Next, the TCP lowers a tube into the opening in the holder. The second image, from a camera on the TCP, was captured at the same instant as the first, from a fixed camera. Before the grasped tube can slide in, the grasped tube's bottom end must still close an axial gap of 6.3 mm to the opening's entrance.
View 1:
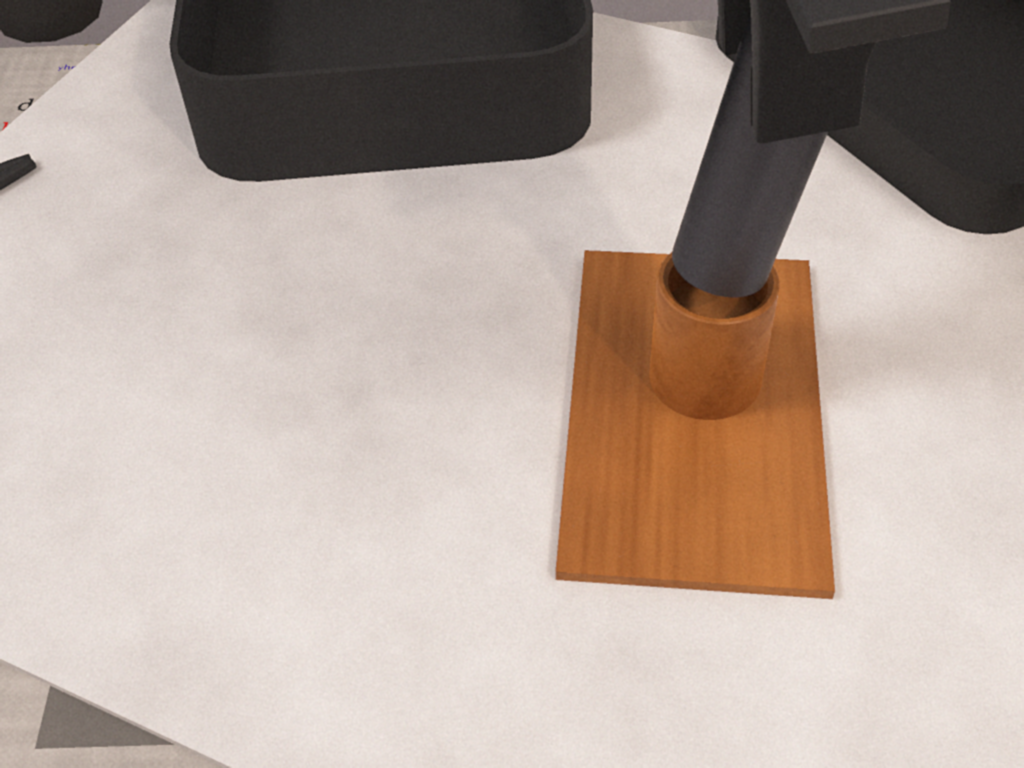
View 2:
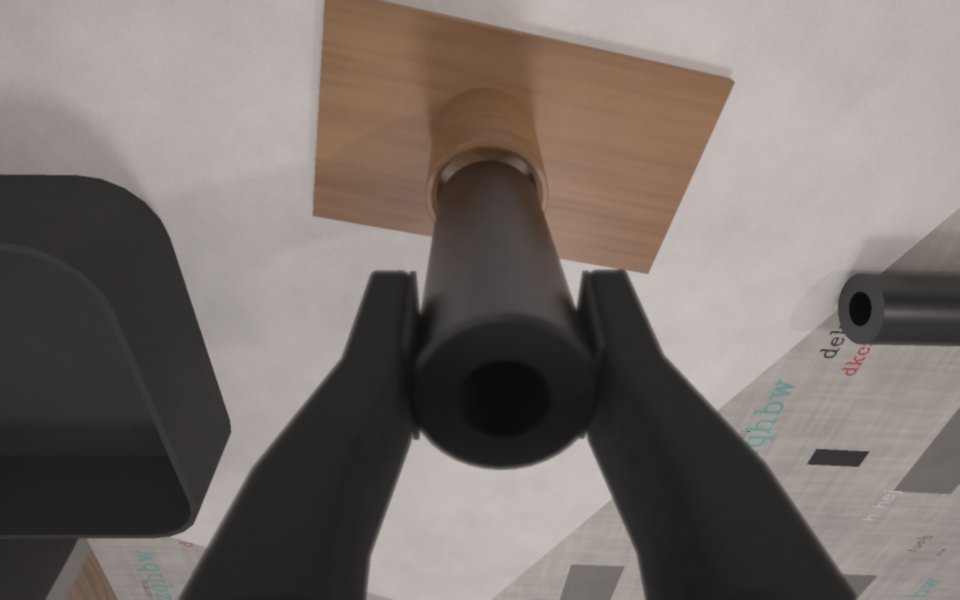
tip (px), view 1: (720, 262)
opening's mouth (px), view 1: (718, 279)
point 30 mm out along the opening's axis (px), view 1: (729, 192)
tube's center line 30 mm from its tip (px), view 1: (753, 172)
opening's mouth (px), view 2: (487, 198)
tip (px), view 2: (488, 211)
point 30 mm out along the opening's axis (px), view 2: (490, 262)
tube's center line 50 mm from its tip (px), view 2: (496, 301)
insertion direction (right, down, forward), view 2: [-0.01, -0.59, 0.81]
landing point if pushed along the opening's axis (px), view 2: (487, 199)
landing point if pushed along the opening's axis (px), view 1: (717, 279)

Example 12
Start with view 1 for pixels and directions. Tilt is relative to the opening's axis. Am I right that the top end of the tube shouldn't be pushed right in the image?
Yes

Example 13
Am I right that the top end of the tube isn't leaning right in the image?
No

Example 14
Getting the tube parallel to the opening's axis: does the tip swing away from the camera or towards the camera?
away

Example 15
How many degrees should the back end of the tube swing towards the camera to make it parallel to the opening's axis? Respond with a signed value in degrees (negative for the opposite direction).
3

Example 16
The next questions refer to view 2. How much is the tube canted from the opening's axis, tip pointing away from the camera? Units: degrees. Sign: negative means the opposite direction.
10

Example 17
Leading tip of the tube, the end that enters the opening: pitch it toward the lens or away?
Toward the lens
